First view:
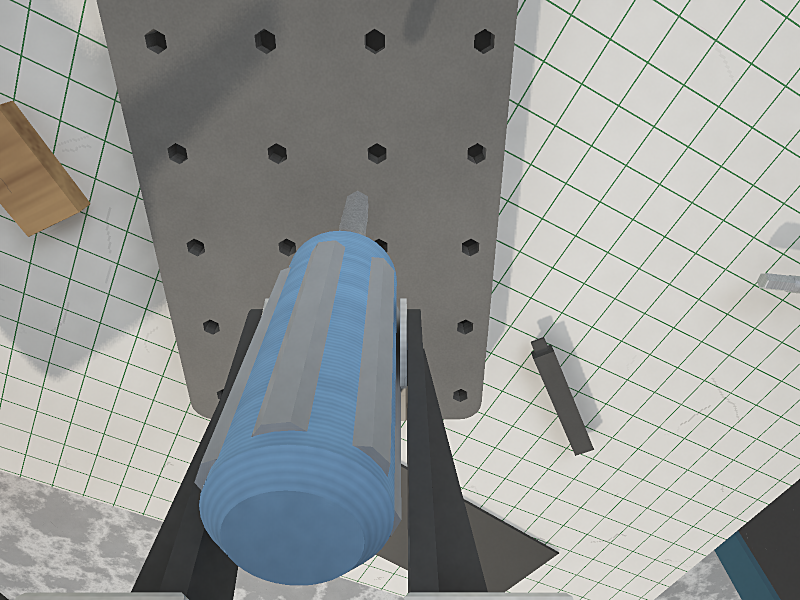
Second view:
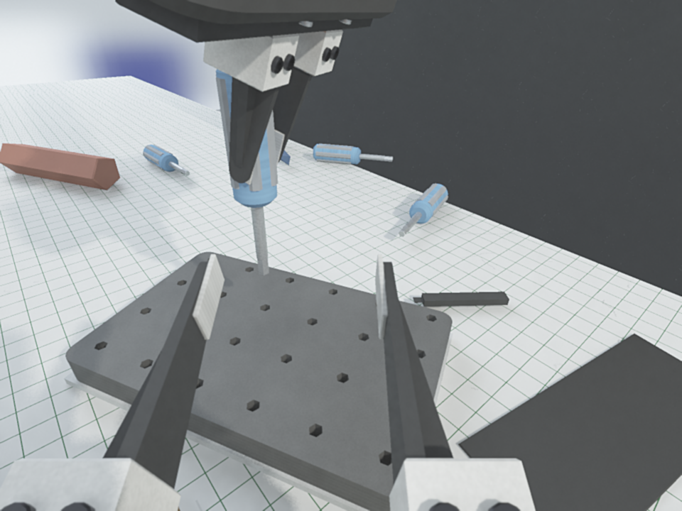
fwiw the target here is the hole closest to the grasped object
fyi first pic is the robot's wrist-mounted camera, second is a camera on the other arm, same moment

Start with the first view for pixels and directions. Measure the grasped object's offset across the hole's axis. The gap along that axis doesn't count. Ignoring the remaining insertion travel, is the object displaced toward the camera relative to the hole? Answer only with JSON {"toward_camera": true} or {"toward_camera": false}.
{"toward_camera": false}
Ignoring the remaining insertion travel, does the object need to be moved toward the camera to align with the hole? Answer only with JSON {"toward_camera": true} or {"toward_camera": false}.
{"toward_camera": true}
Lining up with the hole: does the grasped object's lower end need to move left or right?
right
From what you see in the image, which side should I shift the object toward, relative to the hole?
The right
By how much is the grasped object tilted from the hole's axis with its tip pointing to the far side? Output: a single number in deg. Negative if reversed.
0
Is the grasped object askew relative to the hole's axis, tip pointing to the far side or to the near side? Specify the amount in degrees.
0°
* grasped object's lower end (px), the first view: (357, 201)
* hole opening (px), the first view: (377, 153)
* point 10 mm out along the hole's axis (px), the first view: (375, 163)
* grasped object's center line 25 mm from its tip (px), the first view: (350, 239)
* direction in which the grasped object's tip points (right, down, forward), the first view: [0.00, -0.49, 0.87]
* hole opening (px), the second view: (265, 307)
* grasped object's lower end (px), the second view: (264, 272)
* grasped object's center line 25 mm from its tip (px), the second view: (259, 231)
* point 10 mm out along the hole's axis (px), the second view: (263, 294)
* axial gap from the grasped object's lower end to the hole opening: 29.2 mm
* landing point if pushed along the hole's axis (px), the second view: (268, 313)
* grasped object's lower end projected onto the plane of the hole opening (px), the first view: (364, 169)
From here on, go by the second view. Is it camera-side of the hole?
Yes.
